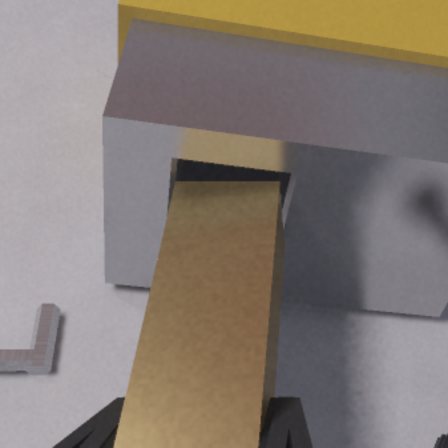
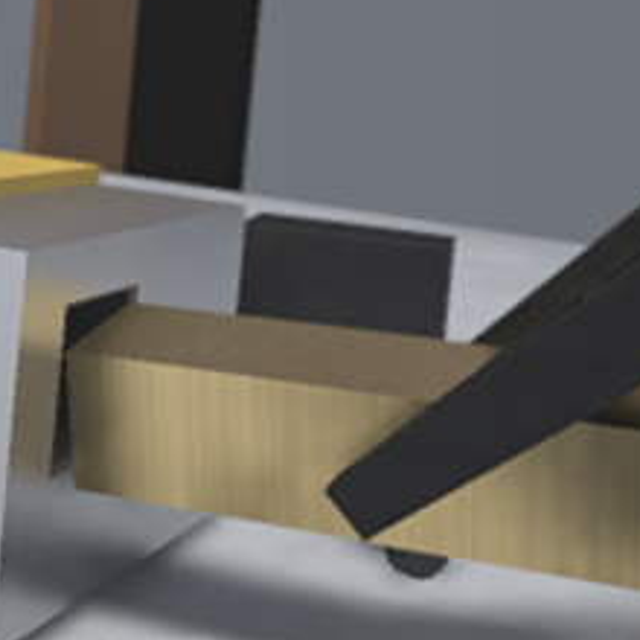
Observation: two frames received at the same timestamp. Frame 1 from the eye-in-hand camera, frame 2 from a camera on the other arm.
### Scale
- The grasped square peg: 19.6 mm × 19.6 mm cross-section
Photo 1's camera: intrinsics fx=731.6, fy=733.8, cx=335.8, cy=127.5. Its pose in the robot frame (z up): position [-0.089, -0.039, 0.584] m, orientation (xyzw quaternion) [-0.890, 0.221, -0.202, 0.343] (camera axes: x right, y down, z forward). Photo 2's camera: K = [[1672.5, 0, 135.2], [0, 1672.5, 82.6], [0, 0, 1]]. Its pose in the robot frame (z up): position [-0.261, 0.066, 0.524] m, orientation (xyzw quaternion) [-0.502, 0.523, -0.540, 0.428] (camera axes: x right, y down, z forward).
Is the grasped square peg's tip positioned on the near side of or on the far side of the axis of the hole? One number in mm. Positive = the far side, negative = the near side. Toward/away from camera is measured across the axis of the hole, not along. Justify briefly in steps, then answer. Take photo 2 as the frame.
Photo 2: tip at (103, 393), hole at (96, 377)
Photo 1: tip at (232, 216), hole at (228, 205)
Let g be the gap along the axis, d the offset away from photo 2's camera, and s the offset downward in photo 2
s ≈ 1.8 mm
In photo 2 it looks 1.4 mm out along the axis: 0.91 g + 0.41 d = 1.4
In photo 1 it looks 1.0 mm across the axis (right is positive): 0.96 d - 0.28 s = 1.0
Solving: g = 0.8 mm, d = 1.6 mm
Answer: 1.6
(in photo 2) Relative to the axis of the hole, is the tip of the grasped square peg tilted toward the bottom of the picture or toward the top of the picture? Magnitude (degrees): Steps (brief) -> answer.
Tip at (103, 393)
50 mm back along its center line: (462, 446)
If it were straight, that would be at (463, 466)
The difference has a component of 18.7 px toward the top of the picture
At about 8.17 px/mm, that's 18.7 / 8.17 = 2.3 mm
Its back end leans asin(2.3 / 50) = 3° that way, so its tip points toward the bottom of the picture
Answer: 3° down
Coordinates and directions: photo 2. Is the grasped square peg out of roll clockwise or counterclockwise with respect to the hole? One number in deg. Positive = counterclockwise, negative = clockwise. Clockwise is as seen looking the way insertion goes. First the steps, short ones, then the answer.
Across its tip, its midline runs from (99, 325) to (107, 459)
Matched to the hole, that would run from (106, 321) to (100, 463)
So it's rolled about 12° counterclockwise
Answer: 12
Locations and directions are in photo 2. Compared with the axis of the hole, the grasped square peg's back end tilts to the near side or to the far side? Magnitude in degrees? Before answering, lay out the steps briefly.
If it were straight, the grasped square peg would be seen about 66° from end-on
It's seen about 64° from end-on
Its back end leans 66 - 64 = 2° to the near side, so its tip points to the far side
Answer: 2° to the near side
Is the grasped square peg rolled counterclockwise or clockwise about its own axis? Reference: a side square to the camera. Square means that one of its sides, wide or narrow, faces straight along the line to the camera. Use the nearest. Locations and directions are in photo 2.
Counterclockwise
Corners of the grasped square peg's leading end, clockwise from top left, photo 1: (175, 181), (279, 181), (284, 248), (189, 248)
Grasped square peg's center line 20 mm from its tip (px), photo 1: (220, 302)
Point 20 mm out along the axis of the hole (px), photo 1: (218, 294)
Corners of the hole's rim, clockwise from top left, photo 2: (68, 311), (135, 291), (121, 438), (53, 470)
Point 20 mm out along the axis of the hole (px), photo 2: (232, 404)
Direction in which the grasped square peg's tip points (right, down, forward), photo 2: [-0.90, -0.05, 0.44]
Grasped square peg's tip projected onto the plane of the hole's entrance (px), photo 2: (97, 391)
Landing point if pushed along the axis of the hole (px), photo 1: (232, 213)
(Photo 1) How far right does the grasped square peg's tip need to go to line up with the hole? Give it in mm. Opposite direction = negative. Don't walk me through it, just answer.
-1.0
